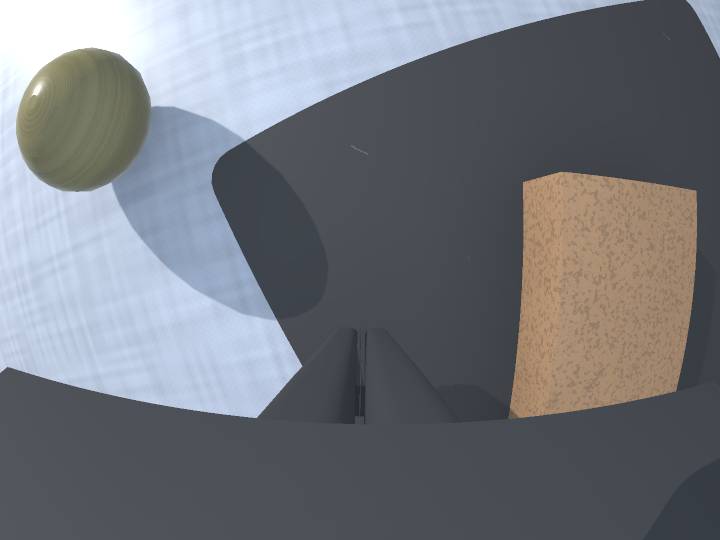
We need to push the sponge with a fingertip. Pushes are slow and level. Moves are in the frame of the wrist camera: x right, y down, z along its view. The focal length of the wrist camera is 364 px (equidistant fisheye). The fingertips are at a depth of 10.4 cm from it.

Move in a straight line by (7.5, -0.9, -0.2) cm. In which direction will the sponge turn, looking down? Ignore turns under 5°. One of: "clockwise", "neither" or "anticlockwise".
clockwise

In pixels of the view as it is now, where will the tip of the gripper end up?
(590, 305)

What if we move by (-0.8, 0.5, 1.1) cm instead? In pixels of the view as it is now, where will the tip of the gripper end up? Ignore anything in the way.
(337, 350)
